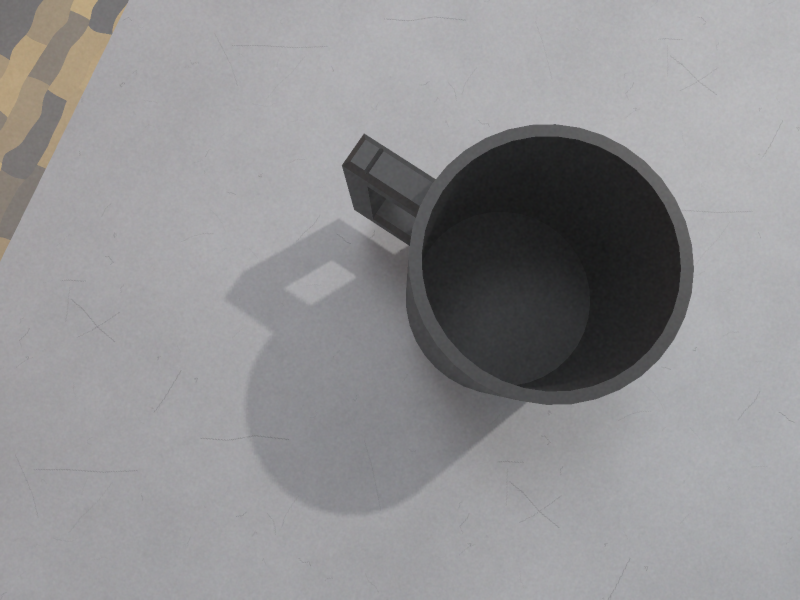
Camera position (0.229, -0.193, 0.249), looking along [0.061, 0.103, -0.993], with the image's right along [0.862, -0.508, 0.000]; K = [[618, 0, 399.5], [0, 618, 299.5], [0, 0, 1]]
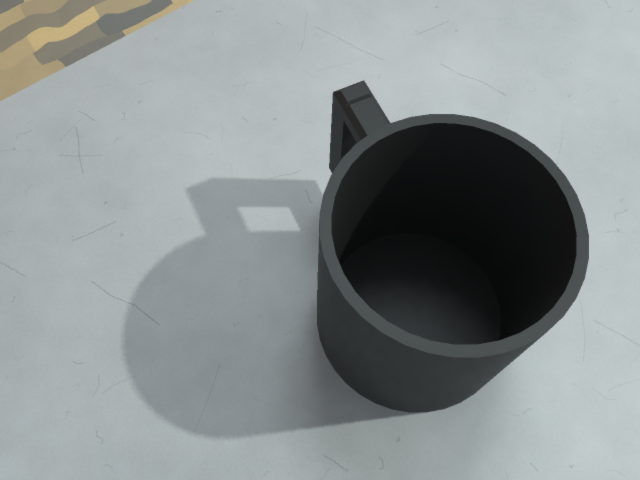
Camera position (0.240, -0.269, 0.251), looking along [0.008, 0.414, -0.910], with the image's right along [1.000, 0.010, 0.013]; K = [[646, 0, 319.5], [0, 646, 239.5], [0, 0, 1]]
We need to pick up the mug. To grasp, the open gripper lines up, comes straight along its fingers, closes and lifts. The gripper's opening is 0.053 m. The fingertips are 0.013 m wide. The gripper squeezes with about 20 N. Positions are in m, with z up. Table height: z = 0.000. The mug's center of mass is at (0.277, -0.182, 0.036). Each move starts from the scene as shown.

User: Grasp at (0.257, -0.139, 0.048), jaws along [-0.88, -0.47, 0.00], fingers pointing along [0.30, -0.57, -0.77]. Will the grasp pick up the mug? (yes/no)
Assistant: yes

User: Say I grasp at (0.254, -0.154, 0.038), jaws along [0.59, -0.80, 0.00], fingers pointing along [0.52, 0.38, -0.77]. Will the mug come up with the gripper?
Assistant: No.

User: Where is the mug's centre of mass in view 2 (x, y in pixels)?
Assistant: (417, 270)

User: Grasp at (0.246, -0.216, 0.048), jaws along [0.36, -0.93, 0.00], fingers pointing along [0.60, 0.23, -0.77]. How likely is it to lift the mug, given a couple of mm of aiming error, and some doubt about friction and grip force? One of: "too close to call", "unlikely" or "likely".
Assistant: unlikely

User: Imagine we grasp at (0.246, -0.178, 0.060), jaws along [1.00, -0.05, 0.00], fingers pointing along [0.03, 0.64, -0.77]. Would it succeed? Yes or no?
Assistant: Yes

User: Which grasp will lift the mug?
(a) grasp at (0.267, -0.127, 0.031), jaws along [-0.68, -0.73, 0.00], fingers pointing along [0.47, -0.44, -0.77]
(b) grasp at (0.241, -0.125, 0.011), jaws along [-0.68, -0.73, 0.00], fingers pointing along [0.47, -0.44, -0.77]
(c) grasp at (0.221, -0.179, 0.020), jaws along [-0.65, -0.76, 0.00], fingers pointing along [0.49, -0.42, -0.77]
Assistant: (a)

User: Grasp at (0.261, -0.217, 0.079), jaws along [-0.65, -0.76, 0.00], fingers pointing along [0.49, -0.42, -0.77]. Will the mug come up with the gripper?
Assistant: Yes.

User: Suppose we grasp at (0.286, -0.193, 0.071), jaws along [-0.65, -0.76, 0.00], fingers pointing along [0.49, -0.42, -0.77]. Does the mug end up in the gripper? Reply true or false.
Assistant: false
